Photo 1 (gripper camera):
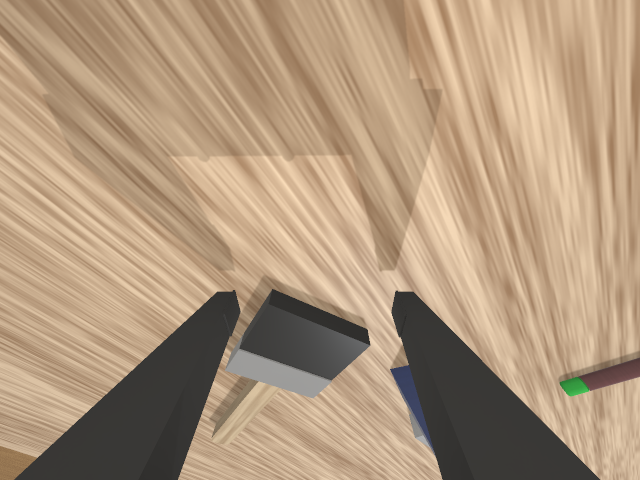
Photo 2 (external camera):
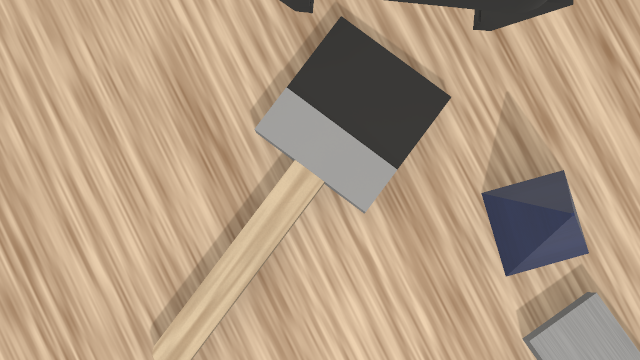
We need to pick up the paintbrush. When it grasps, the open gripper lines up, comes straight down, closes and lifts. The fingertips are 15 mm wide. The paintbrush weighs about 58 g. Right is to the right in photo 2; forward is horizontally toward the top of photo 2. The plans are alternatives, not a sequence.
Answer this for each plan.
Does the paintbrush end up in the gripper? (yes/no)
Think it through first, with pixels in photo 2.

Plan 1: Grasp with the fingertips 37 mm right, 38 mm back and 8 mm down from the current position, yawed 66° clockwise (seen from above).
Open fingertips: [441, 12] and [493, 161]
Their height above the table: 8 mm
Way in: clear.
Between the pads: nothing. They close 2 mm to the side of it.
Answer: no

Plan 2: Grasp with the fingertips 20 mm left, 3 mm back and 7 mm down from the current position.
Open fingertips: [274, 7] and [432, 23]
Their height above the table: 9 mm
Way in: clear.
The fingers overlap it by 3 mm from their tips.
They meet a corner or a slope.
That's too steep for friction to hold.
Answer: no

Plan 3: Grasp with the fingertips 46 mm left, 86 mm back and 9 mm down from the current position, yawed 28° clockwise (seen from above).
Open fingertips: [234, 138] and [367, 227]
Their height above the table: 7 mm
Way in: clear.
The fingers overlap it by 6 mm from their tips.
Width at the pads: 43 mm
Once gripped, the pads press on it head-on.
Weight: about 58 g
Center of mass: [313, 166], 9 mm horizontally from the middle of where it's gripped
The pads can hold that.
Answer: yes
